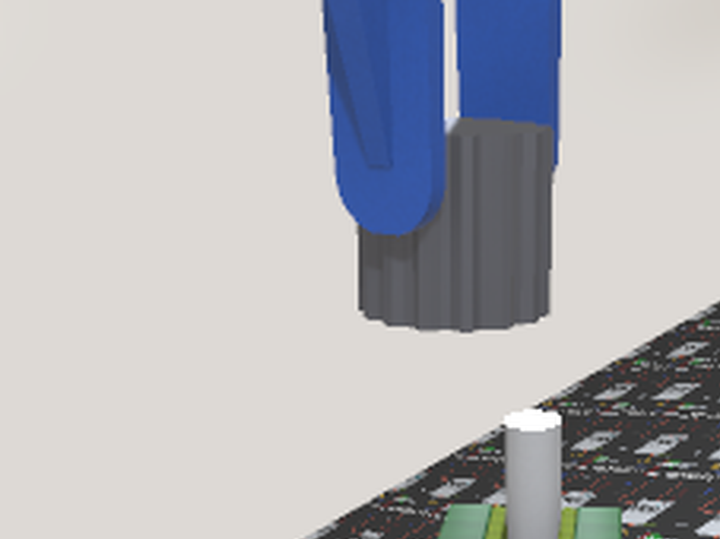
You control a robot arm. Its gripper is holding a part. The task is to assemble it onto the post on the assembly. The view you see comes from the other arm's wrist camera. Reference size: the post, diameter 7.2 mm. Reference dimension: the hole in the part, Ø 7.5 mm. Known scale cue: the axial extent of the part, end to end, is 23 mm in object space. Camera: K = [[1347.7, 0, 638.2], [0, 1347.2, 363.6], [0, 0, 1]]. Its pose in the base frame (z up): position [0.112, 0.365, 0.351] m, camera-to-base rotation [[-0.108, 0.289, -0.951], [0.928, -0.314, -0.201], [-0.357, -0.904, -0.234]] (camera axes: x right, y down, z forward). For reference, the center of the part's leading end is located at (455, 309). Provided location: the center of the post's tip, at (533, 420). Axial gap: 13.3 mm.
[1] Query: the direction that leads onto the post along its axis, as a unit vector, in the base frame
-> [0.00, -0.37, -0.93]
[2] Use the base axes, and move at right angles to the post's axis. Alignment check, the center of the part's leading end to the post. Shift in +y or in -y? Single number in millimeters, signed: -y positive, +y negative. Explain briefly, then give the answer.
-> Move right ≈ 9.5 mm, along [-0.21, 0.91, -0.36]
Move away from the camera ≈ -4.9 mm, along [-0.98, -0.20, 0.08]
y: 9.5 × 0.91 + -4.9 × -0.2 = 9.6 mm
Answer: -9.6
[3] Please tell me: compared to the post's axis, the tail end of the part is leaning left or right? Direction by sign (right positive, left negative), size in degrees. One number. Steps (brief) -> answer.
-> Leading end at (455, 309)
20 mm back along its center line: (455, 150)
If it were straight, that would be at (451, 151)
The difference has a component of 4.2 px right
At about 8.23 px/mm, that's 4.2 / 8.23 = 0.5 mm
Its tail end leans asin(0.5 / 20) = 1° that way, so its leading end points left
Answer: 1
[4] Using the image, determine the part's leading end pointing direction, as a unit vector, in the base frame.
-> [0.04, -0.39, -0.92]
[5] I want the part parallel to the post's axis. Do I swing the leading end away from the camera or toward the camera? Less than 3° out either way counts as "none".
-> none
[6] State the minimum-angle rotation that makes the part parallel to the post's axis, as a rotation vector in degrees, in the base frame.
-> [1, 2, -1]
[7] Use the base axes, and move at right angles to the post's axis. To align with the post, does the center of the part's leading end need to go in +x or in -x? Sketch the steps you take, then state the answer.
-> Move right ≈ 9.5 mm, along [-0.21, 0.91, -0.36]
Move away from the camera ≈ -4.9 mm, along [-0.98, -0.20, 0.08]
x: 9.5 × -0.21 + -4.9 × -0.98 = 2.8 mm
Answer: +x
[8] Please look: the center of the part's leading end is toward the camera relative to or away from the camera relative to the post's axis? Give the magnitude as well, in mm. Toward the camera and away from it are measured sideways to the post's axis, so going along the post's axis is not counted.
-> away, 4.9 mm
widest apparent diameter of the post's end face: 56 px
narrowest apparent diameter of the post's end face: 19 px
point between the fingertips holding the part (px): (455, 213)
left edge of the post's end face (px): (504, 420)
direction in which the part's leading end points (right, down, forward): [-0.04, 0.96, 0.26]
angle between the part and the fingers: 2°
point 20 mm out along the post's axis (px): (531, 266)
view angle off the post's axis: 71°
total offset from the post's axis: 10.7 mm
